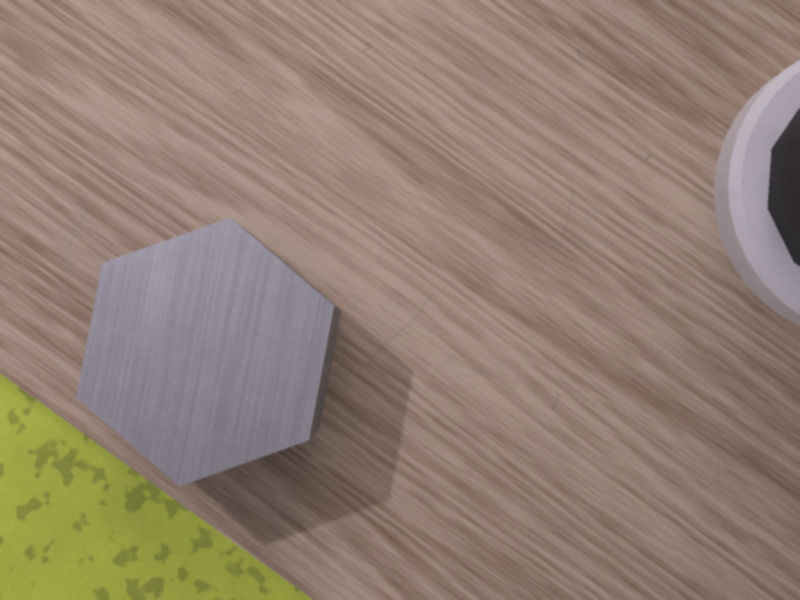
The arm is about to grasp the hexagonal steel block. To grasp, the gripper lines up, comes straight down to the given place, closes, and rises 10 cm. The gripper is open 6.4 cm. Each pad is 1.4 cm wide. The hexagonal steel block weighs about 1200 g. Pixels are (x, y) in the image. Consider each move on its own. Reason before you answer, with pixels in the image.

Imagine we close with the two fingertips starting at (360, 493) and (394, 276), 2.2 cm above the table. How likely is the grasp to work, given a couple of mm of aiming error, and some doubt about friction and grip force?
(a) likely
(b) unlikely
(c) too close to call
Way in: clear.
Between the pads: nothing. They close 0.8 cm to the side of it.
Answer: b

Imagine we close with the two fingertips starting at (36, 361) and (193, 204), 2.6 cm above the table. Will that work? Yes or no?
Way in: clear.
The fingers overlap it by 1.7 cm from their tips.
They meet a corner or a slope.
That's too steep for friction to hold.
Answer: No
